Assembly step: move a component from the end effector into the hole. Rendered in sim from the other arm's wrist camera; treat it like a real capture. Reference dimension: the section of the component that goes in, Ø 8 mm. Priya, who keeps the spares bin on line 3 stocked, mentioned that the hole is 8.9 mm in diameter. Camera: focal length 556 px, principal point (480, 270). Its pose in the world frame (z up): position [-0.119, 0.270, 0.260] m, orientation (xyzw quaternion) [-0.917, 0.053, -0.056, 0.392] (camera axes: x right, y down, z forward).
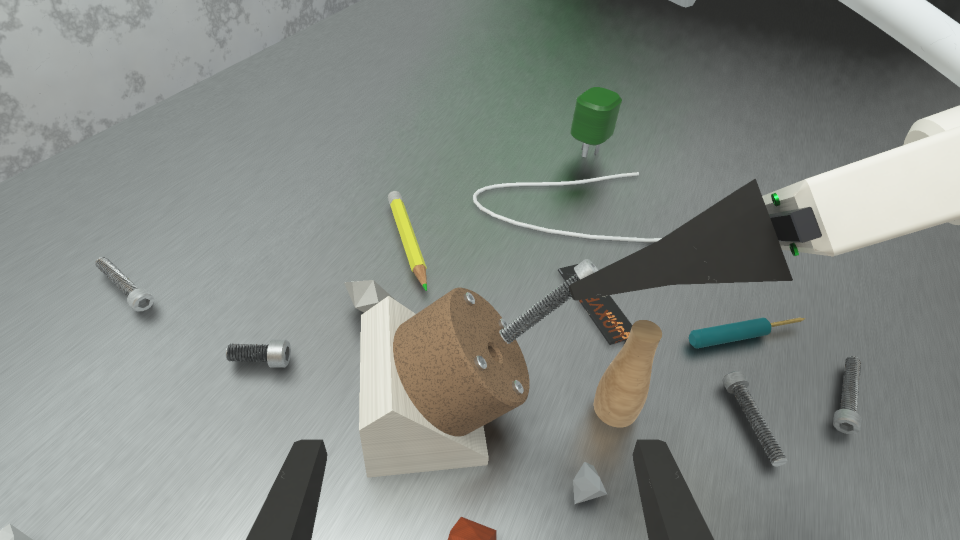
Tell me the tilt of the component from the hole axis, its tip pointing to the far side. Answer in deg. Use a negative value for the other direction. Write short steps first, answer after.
If it were straight, the component would be seen about 68° from end-on
It's seen about 71° from end-on
Its back end leans 71 - 68 = 3° to the far side, so its tip points to the near side
Answer: -3
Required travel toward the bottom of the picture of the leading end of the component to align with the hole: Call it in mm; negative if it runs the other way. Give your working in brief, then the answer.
Tip at (504, 337), hole at (495, 353)
Gap along the axis ≈ 8.0 mm
Pushed straight in, it lands at (491, 345)
Its miss has a component of 8.8 px toward the top of the picture
Scale that way ≈ 2.15 px/mm
Offset = 8.8 / 2.15 = 4.1 mm
Answer: +4.1
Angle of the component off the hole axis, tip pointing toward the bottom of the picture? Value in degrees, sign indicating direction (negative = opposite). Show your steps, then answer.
Tip at (504, 337)
50 mm back along its center line: (590, 272)
If it were straight, that would be at (595, 281)
The difference has a component of 10.6 px toward the top of the picture
At about 2.31 px/mm, that's 10.6 / 2.31 = 4.6 mm
Its back end leans asin(4.6 / 50) = 5° that way, so its tip points toward the bottom of the picture
Answer: +5
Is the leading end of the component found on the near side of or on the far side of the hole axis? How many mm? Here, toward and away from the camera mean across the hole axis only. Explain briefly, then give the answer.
Tip at (504, 337), hole at (495, 353)
Gap along the axis ≈ 8.0 mm
Pushed straight in, it lands at (491, 345)
Its miss has a component of 0.0 px to the near side
Scale that way ≈ 0.86 px/mm
Offset = 0.0 / 0.86 = 0.0 mm
Answer: 0.0 mm
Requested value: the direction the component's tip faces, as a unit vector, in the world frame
[-0.73, -0.11, -0.68]
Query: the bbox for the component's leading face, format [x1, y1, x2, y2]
[499, 330, 509, 344]
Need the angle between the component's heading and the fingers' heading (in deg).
18°
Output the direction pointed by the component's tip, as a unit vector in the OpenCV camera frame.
[-0.75, 0.60, 0.29]
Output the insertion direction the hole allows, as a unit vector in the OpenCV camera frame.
[-0.78, 0.52, 0.35]
